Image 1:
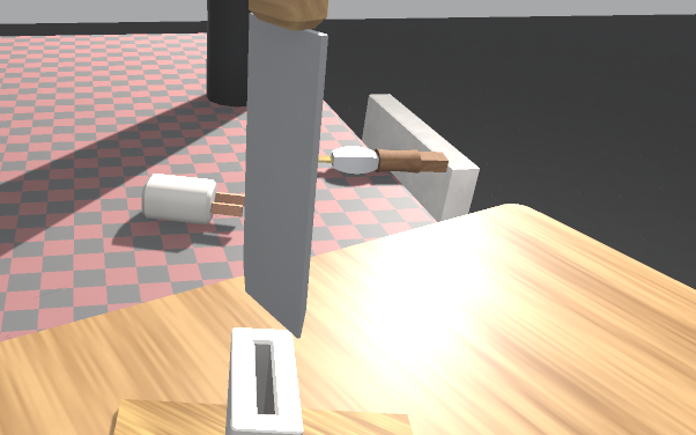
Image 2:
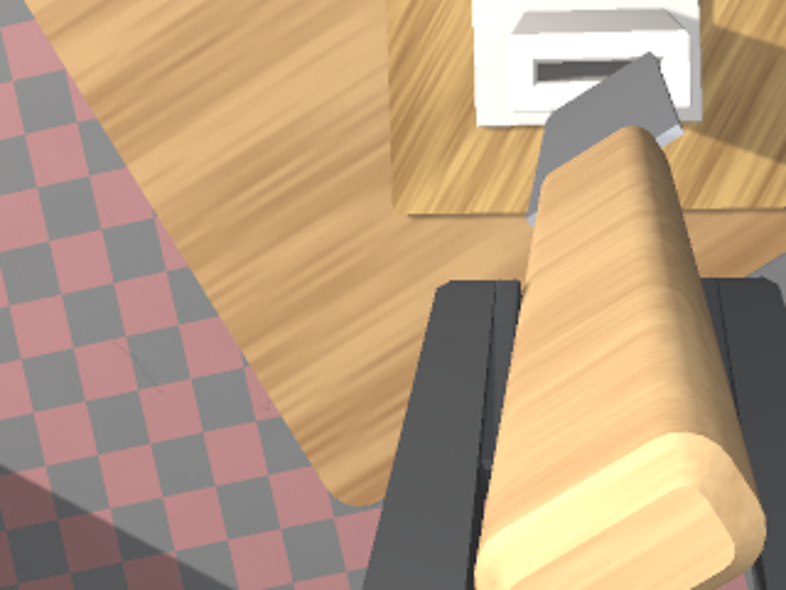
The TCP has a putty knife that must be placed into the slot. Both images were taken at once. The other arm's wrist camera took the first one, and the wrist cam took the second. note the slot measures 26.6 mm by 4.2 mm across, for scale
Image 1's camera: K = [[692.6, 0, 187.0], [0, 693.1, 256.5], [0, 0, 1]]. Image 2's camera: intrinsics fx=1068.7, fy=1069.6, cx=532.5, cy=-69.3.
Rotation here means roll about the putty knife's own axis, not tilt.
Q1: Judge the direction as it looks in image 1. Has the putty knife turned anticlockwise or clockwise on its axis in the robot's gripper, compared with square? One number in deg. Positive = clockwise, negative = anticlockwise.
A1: -31
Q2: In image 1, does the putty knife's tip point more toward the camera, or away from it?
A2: Away
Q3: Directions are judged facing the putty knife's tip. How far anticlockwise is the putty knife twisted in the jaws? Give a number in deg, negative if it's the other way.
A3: -31
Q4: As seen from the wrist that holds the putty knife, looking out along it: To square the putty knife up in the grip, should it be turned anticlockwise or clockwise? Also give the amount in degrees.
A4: Clockwise, 31 deg
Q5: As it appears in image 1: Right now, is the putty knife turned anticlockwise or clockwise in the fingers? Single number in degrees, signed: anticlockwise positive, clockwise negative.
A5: +31
